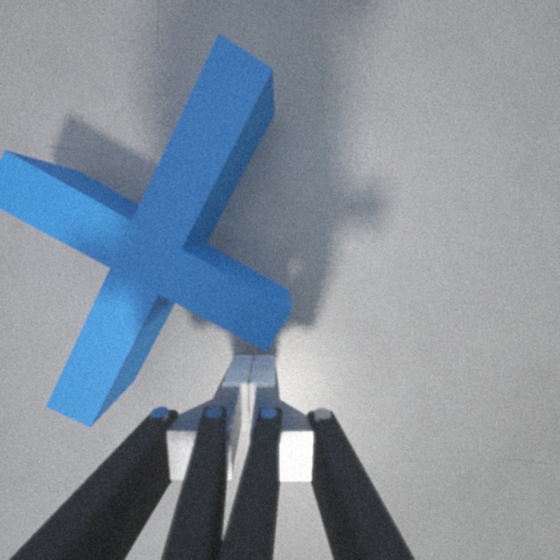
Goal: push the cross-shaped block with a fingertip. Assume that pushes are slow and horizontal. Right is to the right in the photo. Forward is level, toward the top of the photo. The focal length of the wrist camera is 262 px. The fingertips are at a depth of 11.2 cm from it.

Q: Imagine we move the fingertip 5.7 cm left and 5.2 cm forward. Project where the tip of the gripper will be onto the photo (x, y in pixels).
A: [104, 253]

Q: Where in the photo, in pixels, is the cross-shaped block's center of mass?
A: [165, 254]

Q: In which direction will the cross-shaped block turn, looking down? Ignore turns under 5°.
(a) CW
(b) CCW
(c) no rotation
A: a
